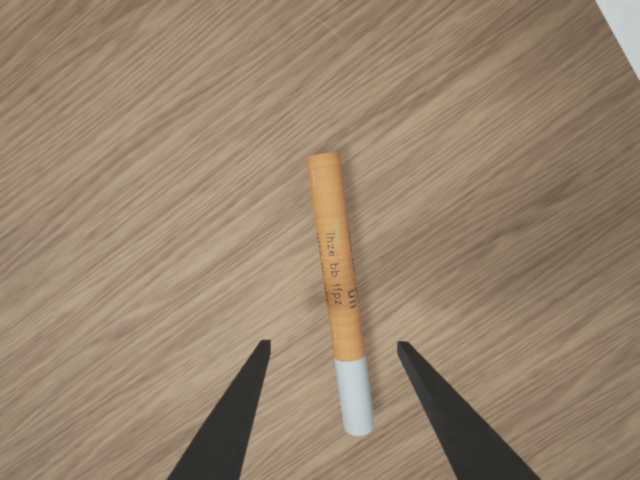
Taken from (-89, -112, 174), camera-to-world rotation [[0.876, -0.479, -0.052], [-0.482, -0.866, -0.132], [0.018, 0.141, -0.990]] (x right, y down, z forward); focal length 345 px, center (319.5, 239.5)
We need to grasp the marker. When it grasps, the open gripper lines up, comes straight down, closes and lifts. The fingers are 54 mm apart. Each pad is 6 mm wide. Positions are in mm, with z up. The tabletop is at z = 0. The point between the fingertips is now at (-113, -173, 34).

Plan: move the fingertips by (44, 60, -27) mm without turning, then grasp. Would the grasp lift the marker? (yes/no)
yes

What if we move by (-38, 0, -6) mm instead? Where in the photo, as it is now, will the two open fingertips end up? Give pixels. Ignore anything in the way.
(199, 378) and (319, 379)

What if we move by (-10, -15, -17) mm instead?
(272, 365) and (384, 366)
